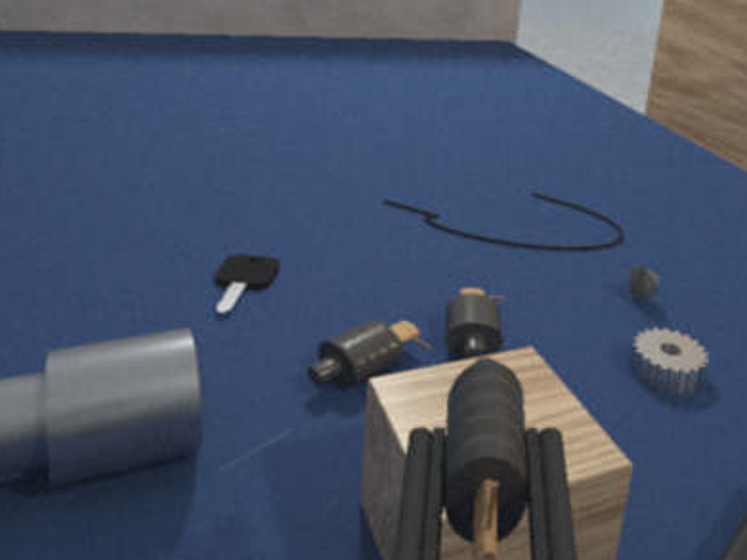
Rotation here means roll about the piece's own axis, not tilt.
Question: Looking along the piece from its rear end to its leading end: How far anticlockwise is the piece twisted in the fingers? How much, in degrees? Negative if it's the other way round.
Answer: -6
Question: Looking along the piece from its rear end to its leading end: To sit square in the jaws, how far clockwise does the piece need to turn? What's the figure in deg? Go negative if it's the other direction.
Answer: -6
